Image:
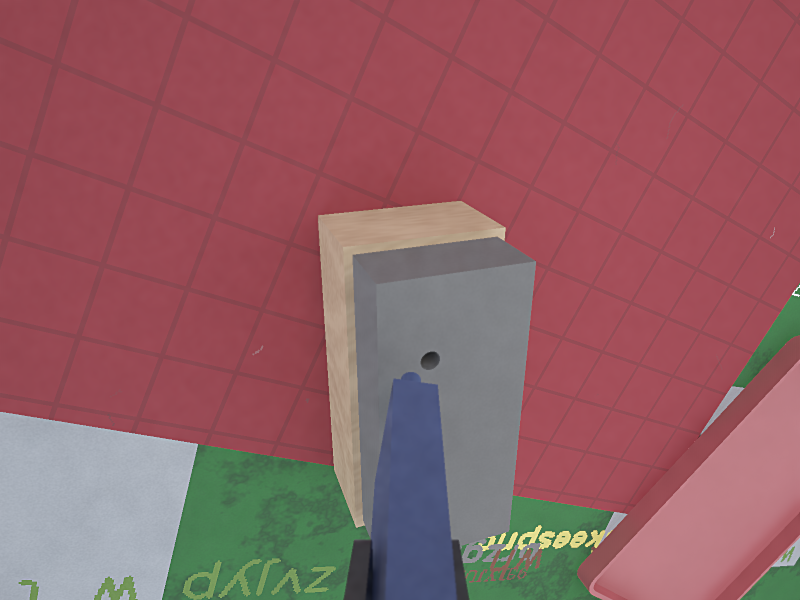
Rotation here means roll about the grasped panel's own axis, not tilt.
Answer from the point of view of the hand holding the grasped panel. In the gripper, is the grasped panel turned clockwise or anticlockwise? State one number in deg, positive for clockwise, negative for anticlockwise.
9
